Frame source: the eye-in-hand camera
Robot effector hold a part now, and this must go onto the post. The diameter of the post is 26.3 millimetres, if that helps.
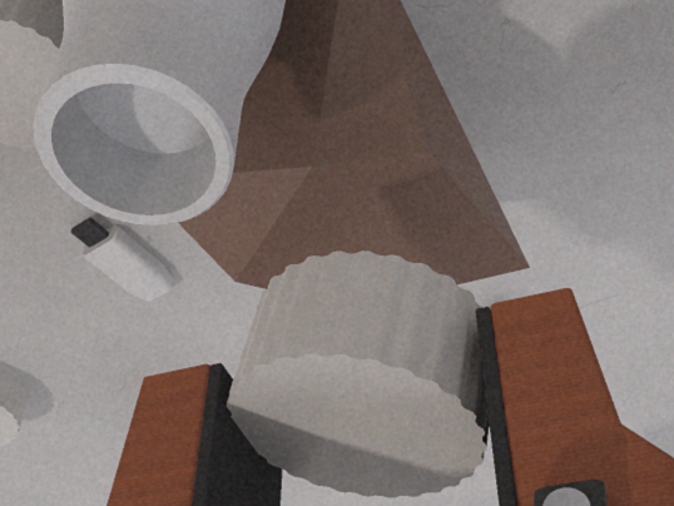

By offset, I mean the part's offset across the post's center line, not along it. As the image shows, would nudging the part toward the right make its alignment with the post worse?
Yes

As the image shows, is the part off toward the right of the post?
Yes

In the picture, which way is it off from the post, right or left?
right

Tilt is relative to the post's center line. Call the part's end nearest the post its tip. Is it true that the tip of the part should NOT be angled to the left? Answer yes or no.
no

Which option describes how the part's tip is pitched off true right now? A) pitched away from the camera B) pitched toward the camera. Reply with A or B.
B

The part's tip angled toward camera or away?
toward

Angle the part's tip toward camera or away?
away

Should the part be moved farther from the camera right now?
No
